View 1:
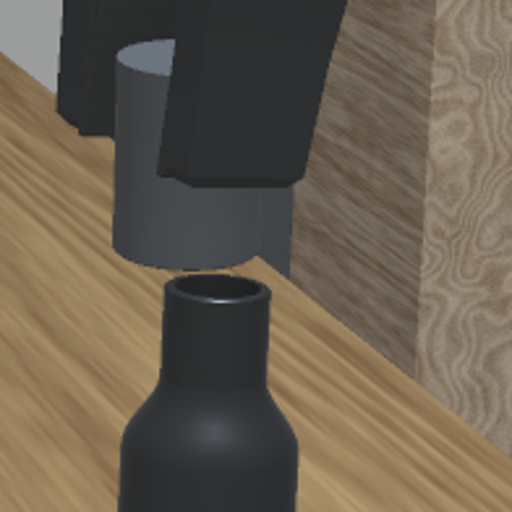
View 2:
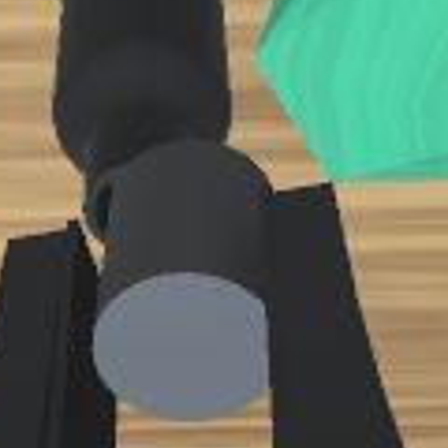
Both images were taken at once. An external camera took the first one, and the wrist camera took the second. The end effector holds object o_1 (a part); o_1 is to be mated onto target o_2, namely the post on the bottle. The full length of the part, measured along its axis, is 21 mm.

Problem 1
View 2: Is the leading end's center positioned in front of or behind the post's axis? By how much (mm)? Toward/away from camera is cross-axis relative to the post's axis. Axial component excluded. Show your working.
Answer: View 2: leading end at [193, 209], post at [141, 211]
View 1: leading end at [185, 249], post at [217, 286]
Let g be the gap along the axis, d the offset away from view 2's camera, and s the offset to the right in view 2
s ≈ 4.9 mm
In view 2 it looks -0.1 mm out along the axis: 0.58 g + 0.82 d - 0.02 s = -0.1
In view 1 it looks 3.8 mm out along the axis: 0.97 g + 0.08 d + 0.24 s = 3.8
Solving: g = 2.9 mm, d = -2.0 mm
=> 2.0 mm in front
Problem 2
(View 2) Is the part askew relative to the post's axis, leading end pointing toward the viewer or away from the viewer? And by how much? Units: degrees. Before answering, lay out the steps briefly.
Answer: If it were straight, the part would be seen about 35° from end-on
It's seen about 33° from end-on
Its tail end leans 35 - 33 = 2° toward the viewer, so its leading end points away from the viewer
=> 2 degrees away
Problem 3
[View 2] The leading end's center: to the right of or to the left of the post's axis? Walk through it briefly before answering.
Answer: Leading end at [193, 209], post at [141, 211]
Gap along the axis ≈ 2.9 mm
Pushed straight on, it lands at [193, 192]
Its miss has a component of 51.6 px to the right
Scale that way ≈ 10.53 px/mm
Offset = 51.6 / 10.53 = 4.9 mm
=> Right
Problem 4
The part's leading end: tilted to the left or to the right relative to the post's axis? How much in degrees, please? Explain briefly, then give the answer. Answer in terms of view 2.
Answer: Leading end at [193, 209]
20 mm back along its center line: [187, 343]
If it were straight, that would be at [200, 350]
The difference has a component of 12.5 px to the left
At about 12.15 px/mm, that's 12.5 / 12.15 = 1.0 mm
Its tail end leans asin(1.0 / 20) = 3° that way, so its leading end points to the right
=> 3 degrees right
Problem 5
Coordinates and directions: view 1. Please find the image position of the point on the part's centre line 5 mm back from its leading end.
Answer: [187, 203]
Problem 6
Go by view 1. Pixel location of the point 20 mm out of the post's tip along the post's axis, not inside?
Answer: [226, 100]
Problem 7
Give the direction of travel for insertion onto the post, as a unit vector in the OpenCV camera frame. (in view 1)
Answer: [-0.04, 0.99, 0.16]
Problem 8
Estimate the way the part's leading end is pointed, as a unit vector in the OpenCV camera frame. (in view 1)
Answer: [-0.02, 0.97, 0.22]
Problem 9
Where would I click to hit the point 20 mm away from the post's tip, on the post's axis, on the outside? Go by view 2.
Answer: [141, 347]
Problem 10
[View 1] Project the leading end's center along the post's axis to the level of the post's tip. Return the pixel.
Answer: [184, 275]
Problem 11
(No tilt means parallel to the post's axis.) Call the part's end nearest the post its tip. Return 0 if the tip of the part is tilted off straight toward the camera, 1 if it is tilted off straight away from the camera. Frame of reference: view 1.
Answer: 1
